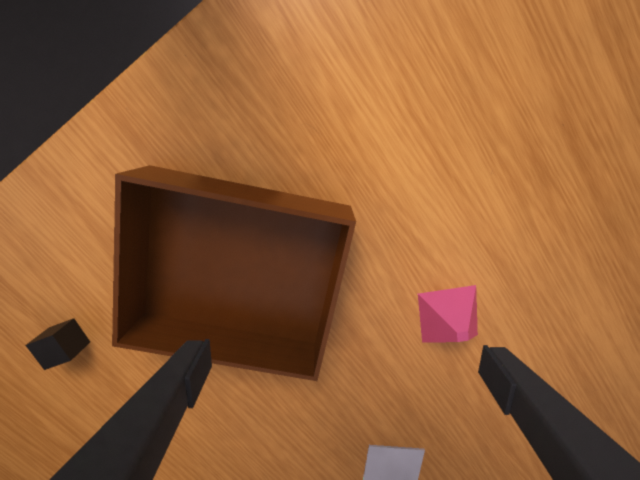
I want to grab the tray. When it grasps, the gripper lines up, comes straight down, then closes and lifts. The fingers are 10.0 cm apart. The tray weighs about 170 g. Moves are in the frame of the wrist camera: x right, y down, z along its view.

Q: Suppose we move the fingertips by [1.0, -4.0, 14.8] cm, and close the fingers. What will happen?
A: It's held firmly, and lifts cleanly.
